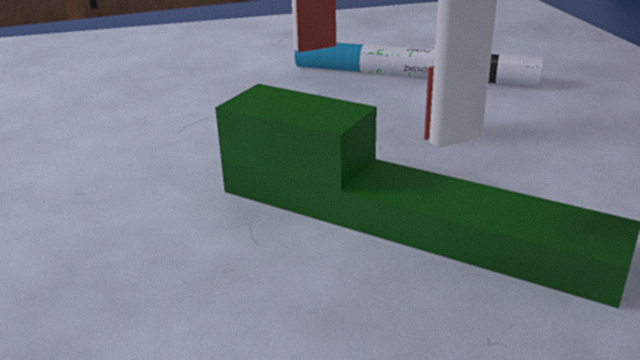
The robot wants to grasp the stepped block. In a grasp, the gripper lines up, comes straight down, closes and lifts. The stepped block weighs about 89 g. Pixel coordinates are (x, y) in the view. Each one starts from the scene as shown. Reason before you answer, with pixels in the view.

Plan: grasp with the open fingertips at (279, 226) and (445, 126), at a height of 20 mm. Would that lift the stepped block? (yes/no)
Way in: clear.
The fingers overlap it by 17 mm from their tips.
They meet a corner or a slope.
That's too steep for friction to hold.
Answer: no

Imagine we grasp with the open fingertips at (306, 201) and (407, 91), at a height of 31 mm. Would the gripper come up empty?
Way in: clear.
The fingers overlap it by 6 mm from their tips.
Width at the pads: 28 mm
Once gripped, the pads press on it head-on.
Weight: about 89 g
Center of mass: (369, 179), 6 mm horizontally from the middle of where it's gripped
The pads can hold that.
Answer: No.

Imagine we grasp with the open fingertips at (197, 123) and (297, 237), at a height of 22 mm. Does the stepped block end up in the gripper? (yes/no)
Way in: clear.
The fingers overlap it by 15 mm from their tips.
They meet a corner or a slope.
That's too steep for friction to hold.
Answer: no

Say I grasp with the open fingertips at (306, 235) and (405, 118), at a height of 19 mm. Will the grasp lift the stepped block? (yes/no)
Way in: clear.
The fingers overlap it by 19 mm from their tips.
Width at the pads: 28 mm
Once gripped, the pads press on it head-on.
Weight: about 89 g
Center of mass: (369, 179), 6 mm horizontally from the middle of where it's gripped
The pads can hold that.
Answer: yes

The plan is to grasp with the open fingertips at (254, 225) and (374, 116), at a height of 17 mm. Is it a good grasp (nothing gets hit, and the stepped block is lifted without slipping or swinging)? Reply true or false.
Way in: clear.
The fingers overlap it by 20 mm from their tips.
Width at the pads: 28 mm
Once gripped, the pads press on it head-on.
Weight: about 89 g
Center of mass: (369, 179), 19 mm horizontally from the middle of where it's gripped
The pads can hold that.
Answer: true

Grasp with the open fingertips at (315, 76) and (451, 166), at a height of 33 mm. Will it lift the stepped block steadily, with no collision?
Way in: clear.
The fingers overlap it by 4 mm from their tips.
They meet a corner or a slope.
That's too steep for friction to hold.
Answer: No
